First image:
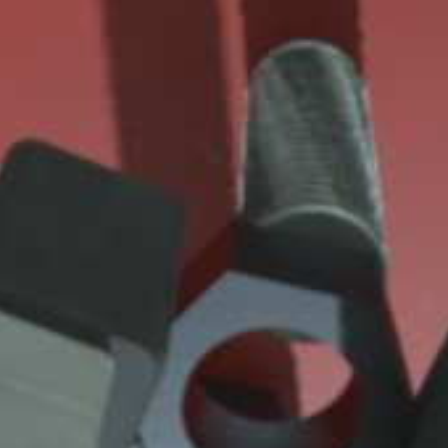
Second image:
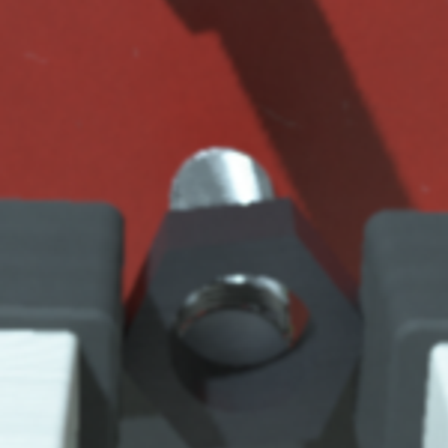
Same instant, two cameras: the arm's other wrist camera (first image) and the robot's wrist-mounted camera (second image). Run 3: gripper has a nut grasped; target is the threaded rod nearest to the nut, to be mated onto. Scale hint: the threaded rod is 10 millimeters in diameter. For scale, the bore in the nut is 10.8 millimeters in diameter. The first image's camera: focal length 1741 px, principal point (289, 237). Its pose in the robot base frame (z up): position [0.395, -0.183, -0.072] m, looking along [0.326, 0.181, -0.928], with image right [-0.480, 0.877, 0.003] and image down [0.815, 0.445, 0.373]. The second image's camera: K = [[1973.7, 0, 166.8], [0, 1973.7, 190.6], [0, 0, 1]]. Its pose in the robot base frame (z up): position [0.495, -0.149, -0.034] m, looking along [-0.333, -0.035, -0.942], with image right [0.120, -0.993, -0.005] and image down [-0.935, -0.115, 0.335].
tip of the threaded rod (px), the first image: (312, 277)
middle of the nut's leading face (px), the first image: (272, 347)
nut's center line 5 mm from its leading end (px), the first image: (272, 383)
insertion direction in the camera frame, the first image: [0.00, -0.37, 0.93]
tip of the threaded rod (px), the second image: (231, 364)
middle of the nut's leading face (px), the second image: (239, 300)
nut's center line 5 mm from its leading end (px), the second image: (241, 326)
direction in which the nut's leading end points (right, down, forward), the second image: [0.01, -0.33, 0.94]
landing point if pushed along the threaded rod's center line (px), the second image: (239, 299)
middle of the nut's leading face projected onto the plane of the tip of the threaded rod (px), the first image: (272, 346)
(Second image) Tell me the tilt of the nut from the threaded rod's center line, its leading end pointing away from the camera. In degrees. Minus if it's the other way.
0
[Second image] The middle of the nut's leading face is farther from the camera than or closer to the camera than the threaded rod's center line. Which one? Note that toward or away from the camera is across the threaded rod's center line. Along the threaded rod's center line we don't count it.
closer
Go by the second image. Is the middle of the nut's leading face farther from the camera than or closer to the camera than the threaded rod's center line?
closer
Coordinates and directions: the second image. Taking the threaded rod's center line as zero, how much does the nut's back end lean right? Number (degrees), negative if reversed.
0
